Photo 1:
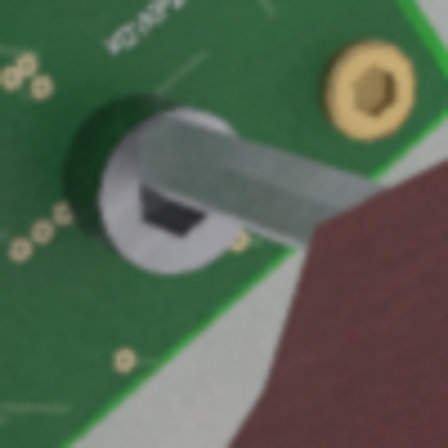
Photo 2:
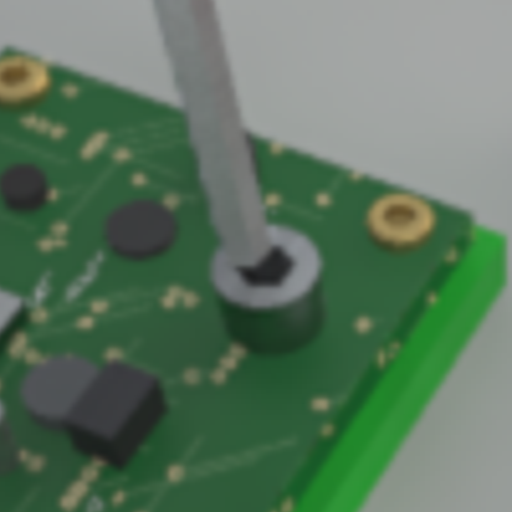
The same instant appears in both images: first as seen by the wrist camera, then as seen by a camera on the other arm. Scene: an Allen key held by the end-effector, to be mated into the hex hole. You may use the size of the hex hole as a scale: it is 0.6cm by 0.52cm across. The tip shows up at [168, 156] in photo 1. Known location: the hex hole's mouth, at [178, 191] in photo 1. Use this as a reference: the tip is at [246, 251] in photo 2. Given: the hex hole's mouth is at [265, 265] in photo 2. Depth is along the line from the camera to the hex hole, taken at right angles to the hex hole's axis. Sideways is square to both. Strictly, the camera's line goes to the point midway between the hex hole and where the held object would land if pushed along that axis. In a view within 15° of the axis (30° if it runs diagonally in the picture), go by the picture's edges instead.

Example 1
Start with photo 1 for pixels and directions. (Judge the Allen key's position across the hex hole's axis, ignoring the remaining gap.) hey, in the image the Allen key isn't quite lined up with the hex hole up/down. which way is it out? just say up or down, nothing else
up
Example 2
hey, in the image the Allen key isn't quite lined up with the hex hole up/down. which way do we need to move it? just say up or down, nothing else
down
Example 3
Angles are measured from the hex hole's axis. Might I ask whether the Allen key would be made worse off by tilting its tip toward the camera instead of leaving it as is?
No
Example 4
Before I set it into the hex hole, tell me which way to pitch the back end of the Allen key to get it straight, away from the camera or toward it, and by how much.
Away from the camera by 3°
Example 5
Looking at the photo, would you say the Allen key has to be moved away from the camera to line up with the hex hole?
Yes
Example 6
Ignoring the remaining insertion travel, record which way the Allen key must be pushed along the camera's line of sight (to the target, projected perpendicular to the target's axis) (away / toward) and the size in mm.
Away, 1.8 mm
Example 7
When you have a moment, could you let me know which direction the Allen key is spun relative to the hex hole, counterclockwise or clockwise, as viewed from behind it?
Clockwise
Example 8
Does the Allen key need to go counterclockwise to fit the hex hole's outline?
Yes
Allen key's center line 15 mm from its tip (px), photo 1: [259, 189]
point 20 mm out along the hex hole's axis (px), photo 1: [314, 255]
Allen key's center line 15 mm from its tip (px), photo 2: [215, 128]
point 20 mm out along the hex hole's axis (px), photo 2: [235, 101]
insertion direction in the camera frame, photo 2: [0.00, 0.52, 0.85]
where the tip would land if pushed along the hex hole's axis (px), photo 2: [247, 252]
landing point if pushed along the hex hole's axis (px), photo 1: [166, 155]
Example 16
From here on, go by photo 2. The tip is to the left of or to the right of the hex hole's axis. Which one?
left
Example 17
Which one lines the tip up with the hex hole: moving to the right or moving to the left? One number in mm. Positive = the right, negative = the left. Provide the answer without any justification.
1.4
